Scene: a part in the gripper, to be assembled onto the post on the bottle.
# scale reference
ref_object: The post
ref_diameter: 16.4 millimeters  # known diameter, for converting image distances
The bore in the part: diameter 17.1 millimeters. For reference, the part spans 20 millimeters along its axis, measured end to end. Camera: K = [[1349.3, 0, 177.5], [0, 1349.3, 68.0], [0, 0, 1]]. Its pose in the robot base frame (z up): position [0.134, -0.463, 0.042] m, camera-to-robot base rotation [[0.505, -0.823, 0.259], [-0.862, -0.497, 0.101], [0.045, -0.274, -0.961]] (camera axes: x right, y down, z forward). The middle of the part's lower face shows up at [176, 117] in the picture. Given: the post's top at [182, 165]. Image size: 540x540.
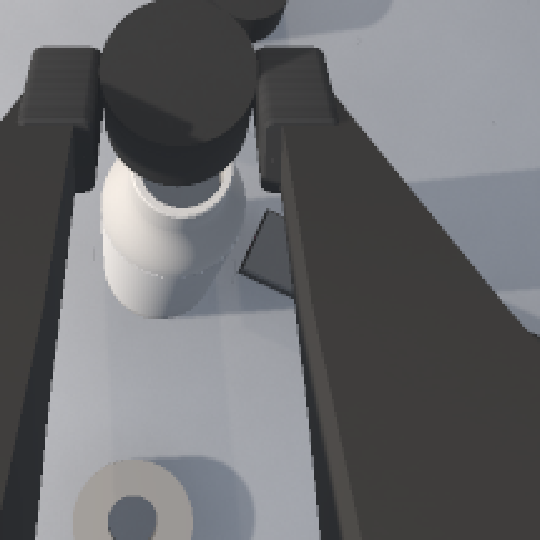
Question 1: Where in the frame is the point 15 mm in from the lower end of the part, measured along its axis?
[178, 82]
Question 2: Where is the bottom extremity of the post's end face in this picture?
[182, 217]
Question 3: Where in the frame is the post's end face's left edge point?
[130, 165]
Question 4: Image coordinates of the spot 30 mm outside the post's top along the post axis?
[193, 120]
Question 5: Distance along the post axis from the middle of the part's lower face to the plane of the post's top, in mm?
Hard to tell from nearly end-on: roughly 8 to 30 mm. A side view would help.
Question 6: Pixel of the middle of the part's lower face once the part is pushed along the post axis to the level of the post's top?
[171, 145]
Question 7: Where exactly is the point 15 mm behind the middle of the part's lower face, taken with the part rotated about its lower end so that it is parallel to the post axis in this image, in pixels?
[181, 90]
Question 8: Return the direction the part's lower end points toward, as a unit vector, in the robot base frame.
[-0.05, -0.07, -1.00]
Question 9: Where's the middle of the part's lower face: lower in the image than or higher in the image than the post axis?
higher
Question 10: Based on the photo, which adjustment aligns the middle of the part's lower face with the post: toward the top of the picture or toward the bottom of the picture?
down
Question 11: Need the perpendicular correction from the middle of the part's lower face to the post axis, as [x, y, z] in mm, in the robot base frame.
[-1.9, -3.1, 0.0]
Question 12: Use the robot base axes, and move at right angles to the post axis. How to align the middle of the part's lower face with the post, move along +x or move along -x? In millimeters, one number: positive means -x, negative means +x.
+1.9
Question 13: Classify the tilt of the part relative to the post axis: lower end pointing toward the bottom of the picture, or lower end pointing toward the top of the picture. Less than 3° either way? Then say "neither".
down
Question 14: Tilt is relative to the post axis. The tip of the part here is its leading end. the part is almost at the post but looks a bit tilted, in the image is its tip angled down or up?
its tip is angled down.
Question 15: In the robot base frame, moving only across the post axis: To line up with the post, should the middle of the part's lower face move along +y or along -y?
-y
